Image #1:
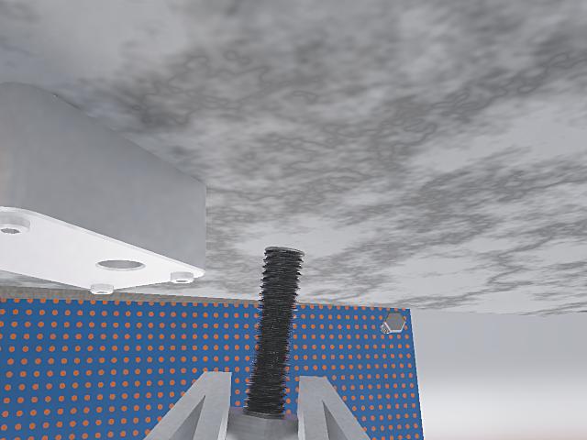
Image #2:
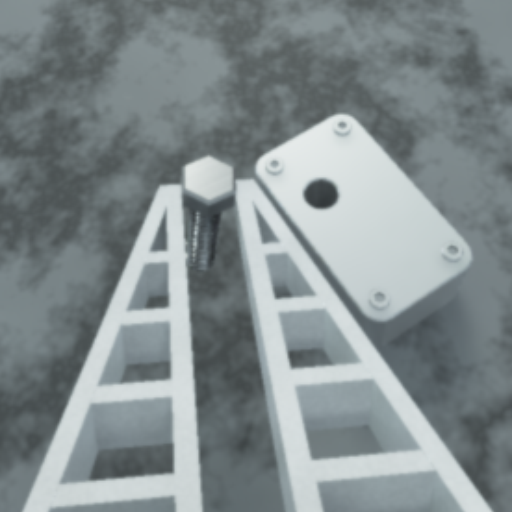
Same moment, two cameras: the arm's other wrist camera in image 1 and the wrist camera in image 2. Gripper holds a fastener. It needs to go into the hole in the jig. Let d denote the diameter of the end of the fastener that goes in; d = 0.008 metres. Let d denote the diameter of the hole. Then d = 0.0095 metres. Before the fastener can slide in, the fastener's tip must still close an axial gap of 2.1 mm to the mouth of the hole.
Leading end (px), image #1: x=285, y=250
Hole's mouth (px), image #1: x=120, y=265
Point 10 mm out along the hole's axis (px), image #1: x=118, y=311
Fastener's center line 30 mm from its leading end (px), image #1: x=263, y=413
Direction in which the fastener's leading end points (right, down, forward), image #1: [0.13, -0.97, 0.20]
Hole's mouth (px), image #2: x=321, y=193
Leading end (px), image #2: x=200, y=259
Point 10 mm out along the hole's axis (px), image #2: x=322, y=175
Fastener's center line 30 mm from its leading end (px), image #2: x=207, y=192
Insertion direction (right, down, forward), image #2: [0.07, 0.56, 0.83]
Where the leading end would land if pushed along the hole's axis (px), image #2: x=201, y=262
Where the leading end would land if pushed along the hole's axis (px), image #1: x=284, y=240
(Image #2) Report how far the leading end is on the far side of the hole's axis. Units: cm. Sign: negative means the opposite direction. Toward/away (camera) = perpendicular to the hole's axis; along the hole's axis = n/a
-1.85
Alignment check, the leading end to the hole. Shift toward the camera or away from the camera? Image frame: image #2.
Away
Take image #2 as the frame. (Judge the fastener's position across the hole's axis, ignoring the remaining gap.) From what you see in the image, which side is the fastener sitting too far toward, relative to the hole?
The left
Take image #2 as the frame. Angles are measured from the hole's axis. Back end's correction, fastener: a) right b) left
b
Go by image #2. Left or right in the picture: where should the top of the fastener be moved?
Left
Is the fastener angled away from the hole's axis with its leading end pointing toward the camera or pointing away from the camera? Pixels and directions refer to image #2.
Toward
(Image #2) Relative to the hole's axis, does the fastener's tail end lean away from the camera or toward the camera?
Away
